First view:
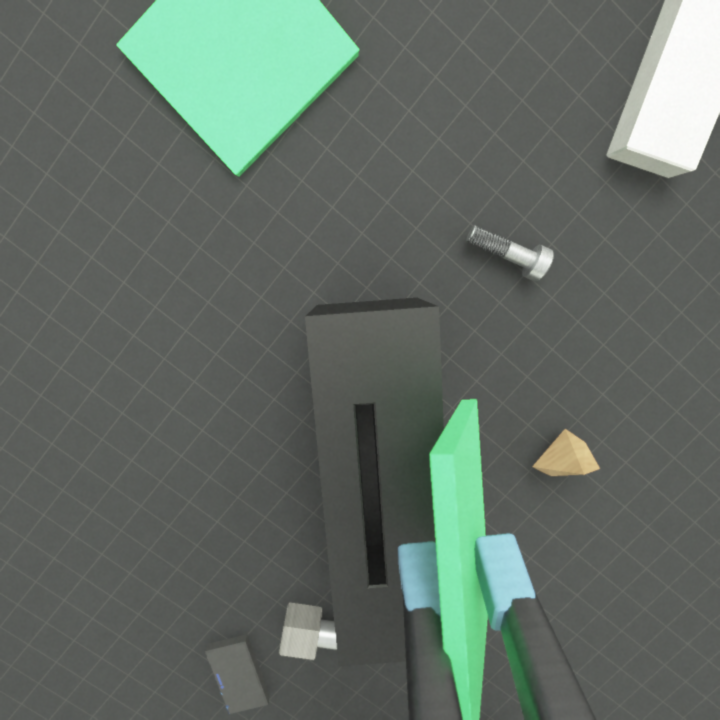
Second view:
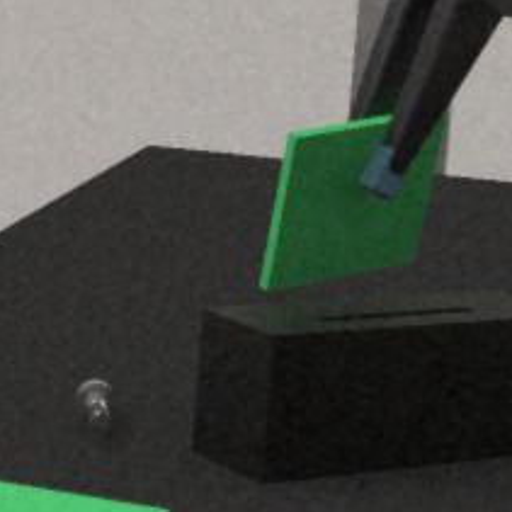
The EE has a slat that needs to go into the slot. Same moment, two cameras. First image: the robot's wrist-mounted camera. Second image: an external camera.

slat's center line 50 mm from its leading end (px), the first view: (453, 612)
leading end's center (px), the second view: (338, 273)
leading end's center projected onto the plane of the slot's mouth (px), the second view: (336, 293)
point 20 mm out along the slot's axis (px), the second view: (403, 245)
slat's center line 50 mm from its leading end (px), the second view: (368, 125)
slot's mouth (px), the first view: (371, 499)
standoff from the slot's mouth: 6.1 mm
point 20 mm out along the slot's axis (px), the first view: (374, 540)
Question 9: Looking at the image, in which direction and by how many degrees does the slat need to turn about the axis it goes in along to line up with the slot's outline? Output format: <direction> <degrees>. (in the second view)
clockwise 2
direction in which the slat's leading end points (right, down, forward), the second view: [-0.15, 0.86, 0.48]
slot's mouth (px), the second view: (397, 313)
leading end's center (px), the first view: (475, 498)
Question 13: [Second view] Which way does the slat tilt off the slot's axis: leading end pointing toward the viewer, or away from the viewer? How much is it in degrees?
away, 19°
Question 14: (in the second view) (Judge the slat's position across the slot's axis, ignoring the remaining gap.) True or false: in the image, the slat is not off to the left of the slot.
False
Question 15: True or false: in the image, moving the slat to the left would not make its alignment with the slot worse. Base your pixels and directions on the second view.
False
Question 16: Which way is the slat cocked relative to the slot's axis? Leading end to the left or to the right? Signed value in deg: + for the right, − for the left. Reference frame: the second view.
-6
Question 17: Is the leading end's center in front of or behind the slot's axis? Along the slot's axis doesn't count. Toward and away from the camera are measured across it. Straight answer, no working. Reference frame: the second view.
behind
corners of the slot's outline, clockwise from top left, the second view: (313, 317), (466, 307), (477, 310), (324, 321)
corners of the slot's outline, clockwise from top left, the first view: (355, 405), (373, 404), (386, 585), (369, 586)
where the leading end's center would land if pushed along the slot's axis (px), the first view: (470, 488)
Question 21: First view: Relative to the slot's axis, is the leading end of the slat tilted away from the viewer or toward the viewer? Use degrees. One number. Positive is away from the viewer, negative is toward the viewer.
11
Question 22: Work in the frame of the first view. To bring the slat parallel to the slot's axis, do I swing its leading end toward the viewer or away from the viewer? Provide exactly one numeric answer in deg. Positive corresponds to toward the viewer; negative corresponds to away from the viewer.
11
